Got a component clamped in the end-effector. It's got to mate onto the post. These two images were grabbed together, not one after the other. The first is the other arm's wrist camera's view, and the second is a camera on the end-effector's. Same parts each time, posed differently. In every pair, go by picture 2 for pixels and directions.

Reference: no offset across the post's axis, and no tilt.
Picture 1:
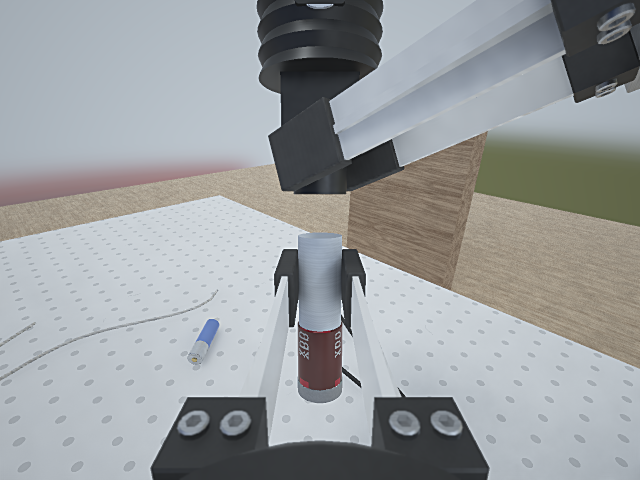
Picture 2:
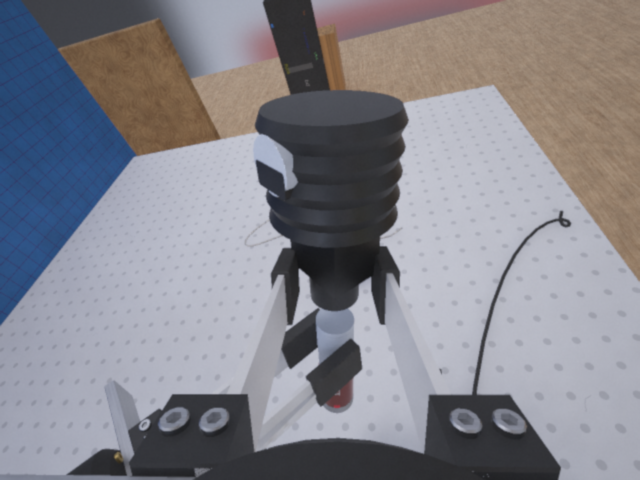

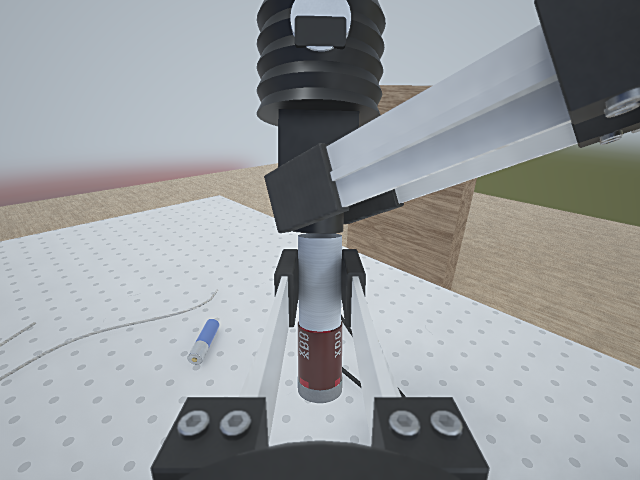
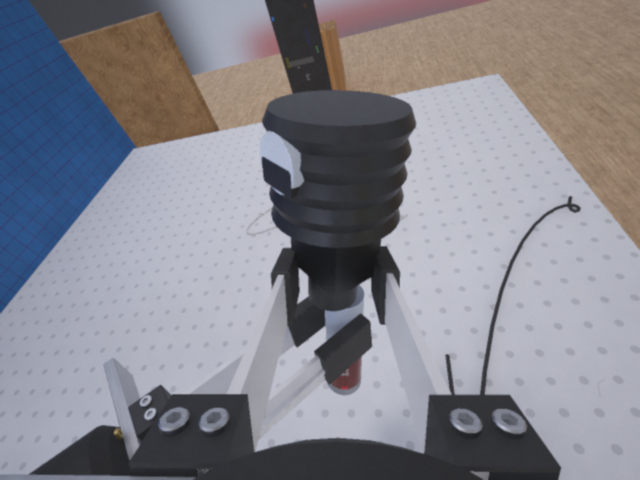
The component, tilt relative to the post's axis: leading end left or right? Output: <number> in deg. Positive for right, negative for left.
-3

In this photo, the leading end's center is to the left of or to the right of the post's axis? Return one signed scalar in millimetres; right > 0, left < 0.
-6.5

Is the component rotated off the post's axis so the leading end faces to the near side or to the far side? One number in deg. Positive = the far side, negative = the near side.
0

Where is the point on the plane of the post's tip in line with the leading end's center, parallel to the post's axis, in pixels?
[332, 297]

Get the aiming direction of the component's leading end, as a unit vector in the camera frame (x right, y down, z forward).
[0.00, 0.81, 0.58]

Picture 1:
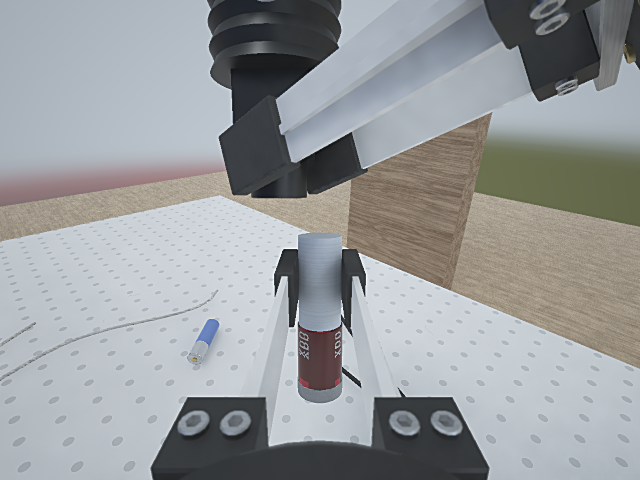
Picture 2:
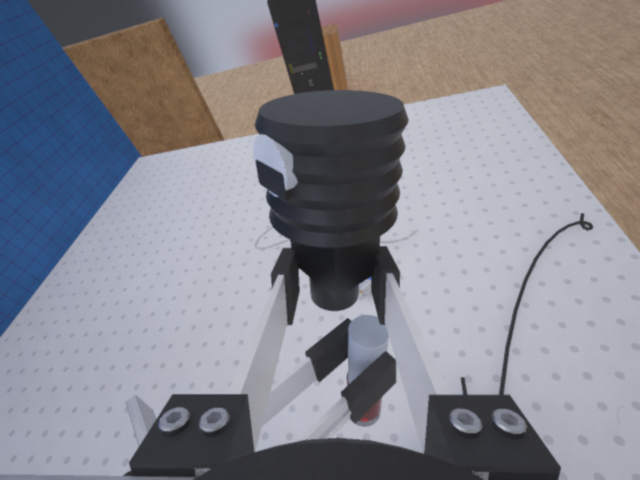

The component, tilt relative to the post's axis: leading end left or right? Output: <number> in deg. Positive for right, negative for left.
0

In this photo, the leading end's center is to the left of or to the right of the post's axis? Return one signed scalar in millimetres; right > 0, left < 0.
-19.2

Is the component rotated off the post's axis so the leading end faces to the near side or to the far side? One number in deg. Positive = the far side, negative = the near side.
0

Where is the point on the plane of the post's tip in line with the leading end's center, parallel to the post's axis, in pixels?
[335, 317]

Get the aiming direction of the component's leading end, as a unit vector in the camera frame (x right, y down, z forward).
[0.04, 0.81, 0.58]

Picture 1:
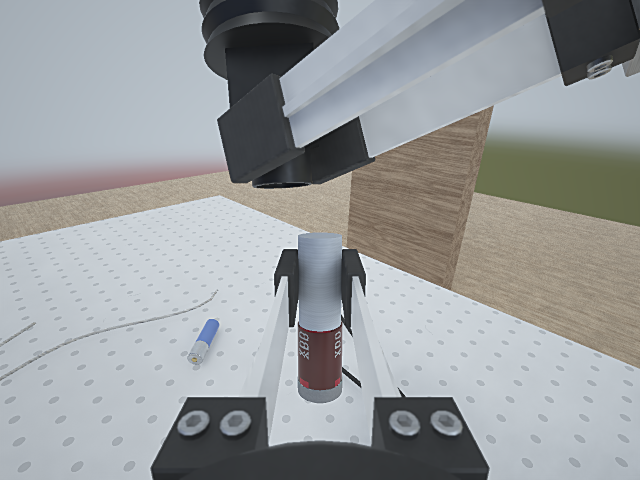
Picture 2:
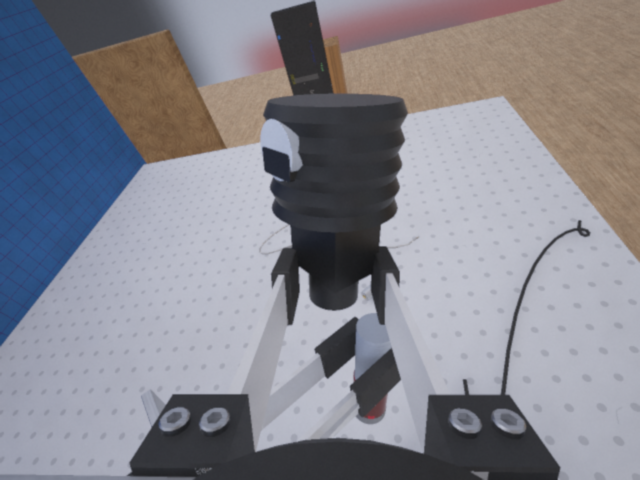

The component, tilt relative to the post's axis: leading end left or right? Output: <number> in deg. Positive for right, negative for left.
-1

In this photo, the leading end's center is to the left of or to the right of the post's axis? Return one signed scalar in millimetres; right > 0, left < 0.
-24.2

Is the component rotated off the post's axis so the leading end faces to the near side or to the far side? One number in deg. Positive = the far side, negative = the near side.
-5

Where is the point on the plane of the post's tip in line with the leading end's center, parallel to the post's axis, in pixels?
[334, 325]

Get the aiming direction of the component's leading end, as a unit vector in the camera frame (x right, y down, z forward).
[0.01, 0.88, 0.48]
